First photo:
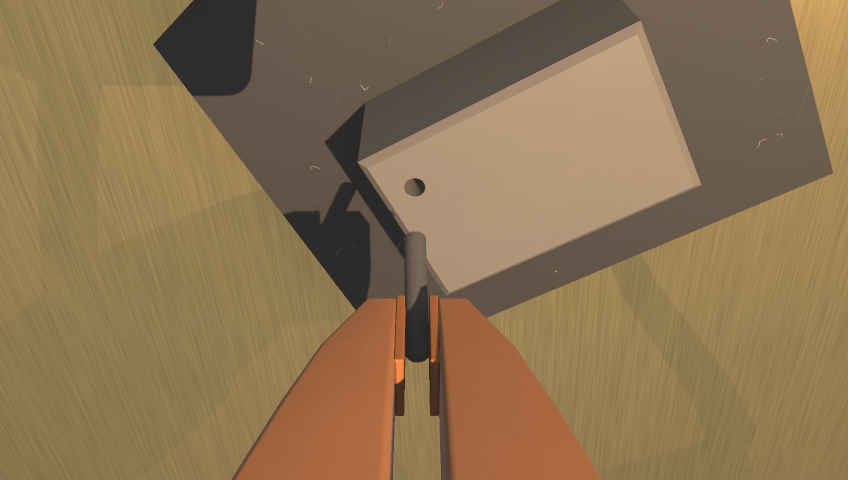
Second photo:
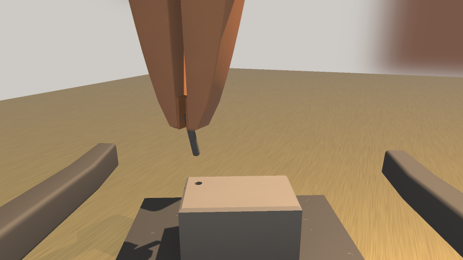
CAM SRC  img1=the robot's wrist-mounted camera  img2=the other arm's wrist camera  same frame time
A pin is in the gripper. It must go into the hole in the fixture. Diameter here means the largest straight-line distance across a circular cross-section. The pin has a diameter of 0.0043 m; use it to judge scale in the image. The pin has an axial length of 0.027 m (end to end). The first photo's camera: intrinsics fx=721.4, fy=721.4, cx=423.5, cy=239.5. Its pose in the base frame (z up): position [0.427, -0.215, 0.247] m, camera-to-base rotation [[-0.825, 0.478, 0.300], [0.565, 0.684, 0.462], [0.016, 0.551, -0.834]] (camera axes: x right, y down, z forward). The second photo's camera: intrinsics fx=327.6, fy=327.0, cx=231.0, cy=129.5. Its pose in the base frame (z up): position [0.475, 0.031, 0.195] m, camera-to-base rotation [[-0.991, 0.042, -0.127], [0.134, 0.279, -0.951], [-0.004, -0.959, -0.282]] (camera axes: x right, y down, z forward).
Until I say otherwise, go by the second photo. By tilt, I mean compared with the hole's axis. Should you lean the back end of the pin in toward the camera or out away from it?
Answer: away

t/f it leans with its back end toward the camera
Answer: true

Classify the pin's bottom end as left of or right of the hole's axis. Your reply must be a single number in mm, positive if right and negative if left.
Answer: 0

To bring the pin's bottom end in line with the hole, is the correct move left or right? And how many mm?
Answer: 0 mm

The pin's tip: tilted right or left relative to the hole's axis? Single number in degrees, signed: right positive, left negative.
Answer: +9

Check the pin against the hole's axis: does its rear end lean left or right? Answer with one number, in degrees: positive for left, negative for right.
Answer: +9

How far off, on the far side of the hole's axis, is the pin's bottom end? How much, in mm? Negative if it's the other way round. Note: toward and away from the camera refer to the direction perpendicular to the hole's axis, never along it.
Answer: 0
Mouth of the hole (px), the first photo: (414, 187)
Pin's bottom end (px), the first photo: (414, 236)
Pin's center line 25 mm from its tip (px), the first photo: (417, 346)
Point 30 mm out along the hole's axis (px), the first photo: (415, 267)
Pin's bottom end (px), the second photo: (196, 154)
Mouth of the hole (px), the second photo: (198, 183)
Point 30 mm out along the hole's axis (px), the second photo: (196, 135)
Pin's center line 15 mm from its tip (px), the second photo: (191, 133)
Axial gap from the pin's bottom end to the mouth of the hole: 19 mm
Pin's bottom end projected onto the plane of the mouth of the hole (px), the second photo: (197, 183)
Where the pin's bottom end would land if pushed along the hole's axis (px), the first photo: (414, 189)

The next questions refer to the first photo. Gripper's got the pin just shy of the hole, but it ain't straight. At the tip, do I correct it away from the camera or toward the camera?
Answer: Away

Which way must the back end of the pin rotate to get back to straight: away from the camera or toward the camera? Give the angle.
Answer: Toward the camera, 18°
